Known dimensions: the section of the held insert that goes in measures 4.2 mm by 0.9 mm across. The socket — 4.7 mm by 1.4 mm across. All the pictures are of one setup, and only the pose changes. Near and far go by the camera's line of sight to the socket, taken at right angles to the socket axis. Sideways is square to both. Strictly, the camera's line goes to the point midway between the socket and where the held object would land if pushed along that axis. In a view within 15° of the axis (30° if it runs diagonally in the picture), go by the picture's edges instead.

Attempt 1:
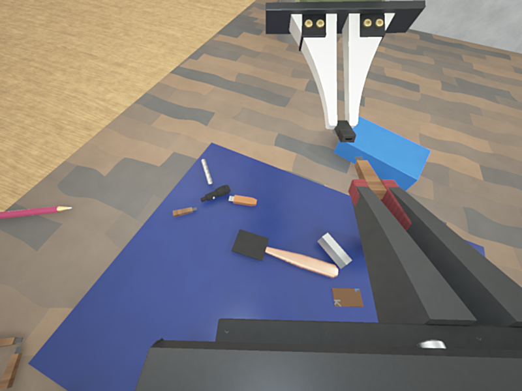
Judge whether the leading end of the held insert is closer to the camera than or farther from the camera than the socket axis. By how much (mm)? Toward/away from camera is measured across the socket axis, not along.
1 mm closer
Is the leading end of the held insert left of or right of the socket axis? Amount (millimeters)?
0 mm
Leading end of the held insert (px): (357, 157)
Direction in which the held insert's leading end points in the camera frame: [0.05, -0.68, 0.73]

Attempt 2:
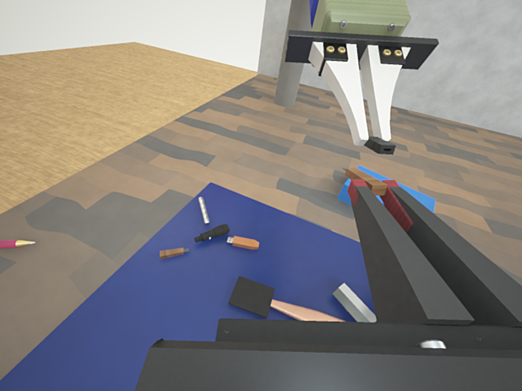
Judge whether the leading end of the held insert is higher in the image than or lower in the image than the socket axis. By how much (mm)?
11 mm lower
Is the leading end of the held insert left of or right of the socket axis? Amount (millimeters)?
22 mm left
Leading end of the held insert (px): (345, 168)
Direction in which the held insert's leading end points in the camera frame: [-0.16, -0.44, 0.89]

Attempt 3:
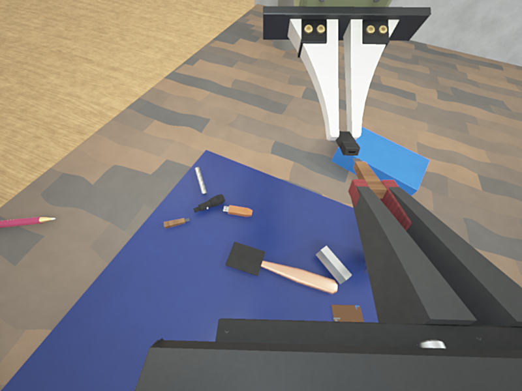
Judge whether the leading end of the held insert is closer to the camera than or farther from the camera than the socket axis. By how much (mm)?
0 mm
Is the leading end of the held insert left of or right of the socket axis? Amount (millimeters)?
0 mm
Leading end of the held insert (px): (356, 158)
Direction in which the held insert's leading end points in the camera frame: [0.02, -0.65, 0.76]

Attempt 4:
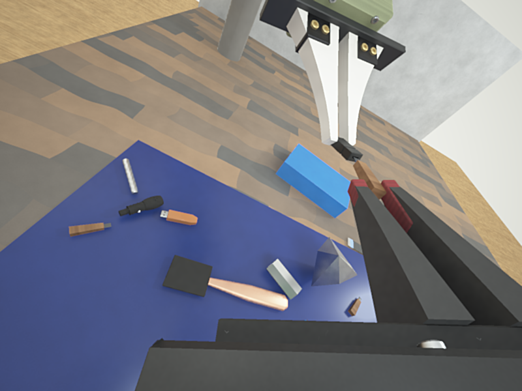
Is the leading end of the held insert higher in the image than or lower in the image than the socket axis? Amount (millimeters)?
0 mm
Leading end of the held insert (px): (356, 158)
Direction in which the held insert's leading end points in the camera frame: [0.02, -0.65, 0.76]

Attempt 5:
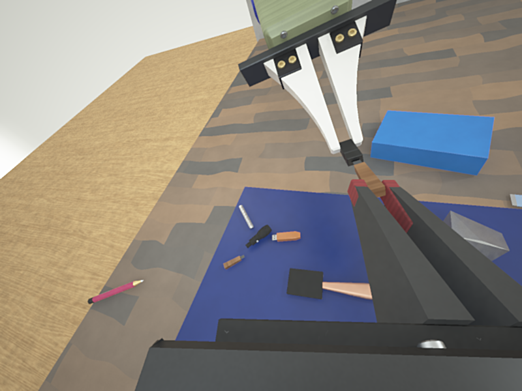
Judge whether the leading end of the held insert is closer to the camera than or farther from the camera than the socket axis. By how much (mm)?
0 mm
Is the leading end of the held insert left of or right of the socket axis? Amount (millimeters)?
0 mm
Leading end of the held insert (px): (356, 161)
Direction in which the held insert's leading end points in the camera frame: [0.05, -0.59, 0.81]

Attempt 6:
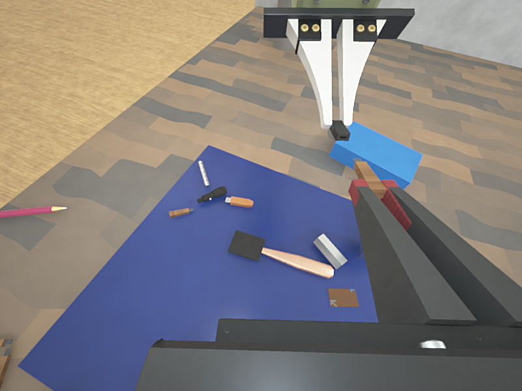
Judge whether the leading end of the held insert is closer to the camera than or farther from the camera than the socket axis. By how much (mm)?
0 mm
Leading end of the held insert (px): (356, 159)
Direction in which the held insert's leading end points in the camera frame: [0.03, -0.64, 0.77]

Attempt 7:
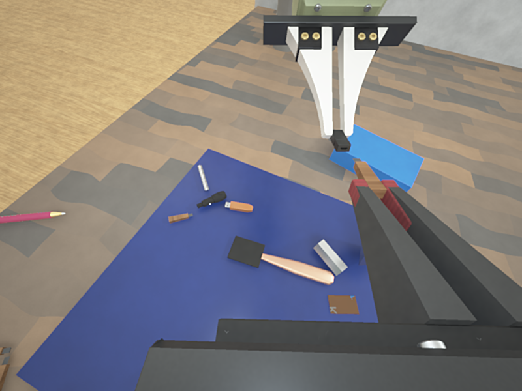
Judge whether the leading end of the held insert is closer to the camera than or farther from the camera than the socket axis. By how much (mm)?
4 mm closer
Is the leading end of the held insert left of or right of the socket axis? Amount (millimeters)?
3 mm right
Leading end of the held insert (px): (356, 158)
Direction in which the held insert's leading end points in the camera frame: [0.02, -0.65, 0.76]

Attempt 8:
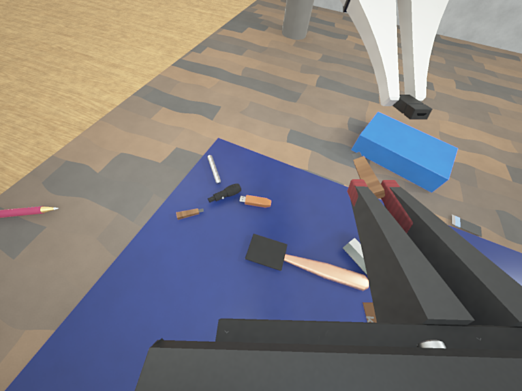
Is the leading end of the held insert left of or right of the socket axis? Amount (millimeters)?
33 mm left
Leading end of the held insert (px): (355, 153)
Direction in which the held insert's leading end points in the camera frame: [-0.03, -0.76, 0.65]
